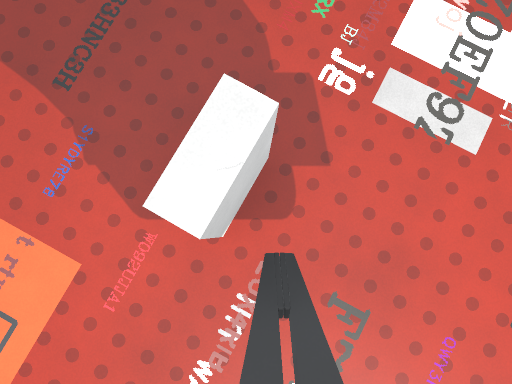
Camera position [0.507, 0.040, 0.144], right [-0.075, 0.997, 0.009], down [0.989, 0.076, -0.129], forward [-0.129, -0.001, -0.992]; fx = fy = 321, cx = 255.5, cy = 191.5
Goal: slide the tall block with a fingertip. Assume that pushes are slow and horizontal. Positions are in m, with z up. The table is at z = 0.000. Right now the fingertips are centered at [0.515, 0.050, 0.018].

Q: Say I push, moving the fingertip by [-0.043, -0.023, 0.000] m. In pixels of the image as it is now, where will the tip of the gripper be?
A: [228, 146]

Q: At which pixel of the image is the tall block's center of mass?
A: [223, 175]

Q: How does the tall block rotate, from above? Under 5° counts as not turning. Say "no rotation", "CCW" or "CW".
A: CCW

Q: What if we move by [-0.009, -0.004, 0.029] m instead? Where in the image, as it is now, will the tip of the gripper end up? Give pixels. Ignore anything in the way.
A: [274, 233]

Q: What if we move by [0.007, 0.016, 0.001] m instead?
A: [319, 279]

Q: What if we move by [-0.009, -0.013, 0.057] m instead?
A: [243, 230]

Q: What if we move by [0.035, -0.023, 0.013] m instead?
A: [208, 360]
